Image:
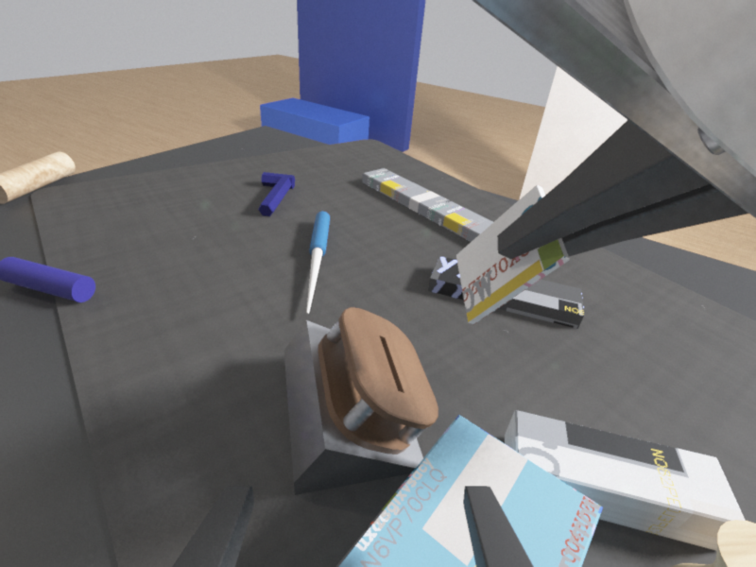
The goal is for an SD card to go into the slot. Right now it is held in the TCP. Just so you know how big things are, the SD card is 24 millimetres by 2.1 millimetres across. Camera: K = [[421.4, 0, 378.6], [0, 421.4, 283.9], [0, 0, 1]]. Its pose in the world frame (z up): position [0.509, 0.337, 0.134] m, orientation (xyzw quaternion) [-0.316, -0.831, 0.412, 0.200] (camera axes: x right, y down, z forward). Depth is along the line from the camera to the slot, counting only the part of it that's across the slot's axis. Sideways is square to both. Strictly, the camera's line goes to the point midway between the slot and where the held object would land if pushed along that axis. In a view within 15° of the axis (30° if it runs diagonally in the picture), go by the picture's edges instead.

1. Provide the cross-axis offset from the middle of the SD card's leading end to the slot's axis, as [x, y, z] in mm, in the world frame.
[0.1, -1.2, 0.5]
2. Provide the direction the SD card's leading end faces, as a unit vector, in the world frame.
[0.16, -0.50, -0.85]
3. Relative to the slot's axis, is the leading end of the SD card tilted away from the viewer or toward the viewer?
away
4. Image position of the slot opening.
(391, 362)
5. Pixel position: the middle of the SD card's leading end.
(464, 288)
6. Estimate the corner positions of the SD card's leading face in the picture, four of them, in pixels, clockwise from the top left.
(455, 255), (461, 257), (473, 324), (467, 322)
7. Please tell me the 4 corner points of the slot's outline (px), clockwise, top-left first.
(379, 335), (384, 337), (404, 393), (398, 391)
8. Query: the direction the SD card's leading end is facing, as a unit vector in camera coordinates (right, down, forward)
[-0.52, 0.52, 0.68]
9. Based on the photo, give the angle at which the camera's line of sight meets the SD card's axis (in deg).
55 degrees
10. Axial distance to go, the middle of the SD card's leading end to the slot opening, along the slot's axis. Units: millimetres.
34.1 mm
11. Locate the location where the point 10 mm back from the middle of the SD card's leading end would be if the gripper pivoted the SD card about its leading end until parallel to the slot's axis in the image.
(487, 262)
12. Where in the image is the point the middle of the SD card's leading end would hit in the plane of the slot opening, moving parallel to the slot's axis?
(393, 365)
